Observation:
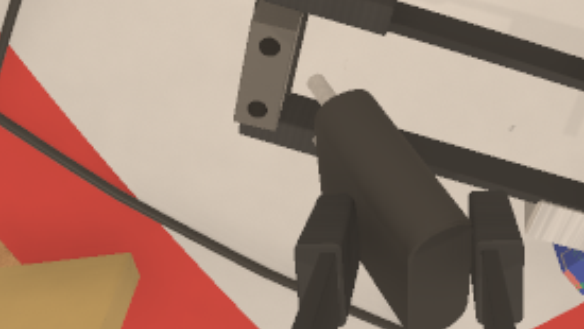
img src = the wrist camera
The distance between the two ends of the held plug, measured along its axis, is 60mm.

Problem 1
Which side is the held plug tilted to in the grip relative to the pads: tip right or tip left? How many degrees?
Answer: left, 29.6°
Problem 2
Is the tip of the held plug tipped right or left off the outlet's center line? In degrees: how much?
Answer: left, 31.3°
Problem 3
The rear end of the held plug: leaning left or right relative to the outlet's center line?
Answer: right
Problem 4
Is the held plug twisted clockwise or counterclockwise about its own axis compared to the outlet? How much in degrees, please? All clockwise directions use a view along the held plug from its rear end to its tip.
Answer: counterclockwise, 17.2°
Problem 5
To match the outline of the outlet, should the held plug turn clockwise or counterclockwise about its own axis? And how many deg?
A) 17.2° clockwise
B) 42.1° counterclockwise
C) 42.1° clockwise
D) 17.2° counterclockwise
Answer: A
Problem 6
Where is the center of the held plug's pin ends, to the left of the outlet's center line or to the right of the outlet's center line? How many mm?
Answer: right, 15.0 mm
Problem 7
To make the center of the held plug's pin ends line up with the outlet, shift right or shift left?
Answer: left
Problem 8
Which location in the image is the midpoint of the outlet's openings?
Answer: (263, 78)
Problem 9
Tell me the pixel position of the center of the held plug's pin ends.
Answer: (317, 109)
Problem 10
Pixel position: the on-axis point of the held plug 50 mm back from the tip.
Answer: (417, 253)
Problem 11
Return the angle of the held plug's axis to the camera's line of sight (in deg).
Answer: 46.3°
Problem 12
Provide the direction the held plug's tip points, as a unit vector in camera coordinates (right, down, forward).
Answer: [-0.52, -0.62, 0.58]
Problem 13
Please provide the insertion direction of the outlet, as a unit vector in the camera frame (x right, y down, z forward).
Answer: [-0.04, -0.58, 0.81]
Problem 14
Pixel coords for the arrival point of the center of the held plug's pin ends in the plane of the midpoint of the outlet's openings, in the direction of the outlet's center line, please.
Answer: (320, 94)
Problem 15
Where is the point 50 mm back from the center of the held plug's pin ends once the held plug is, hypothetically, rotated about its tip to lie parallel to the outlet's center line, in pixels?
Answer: (290, 250)
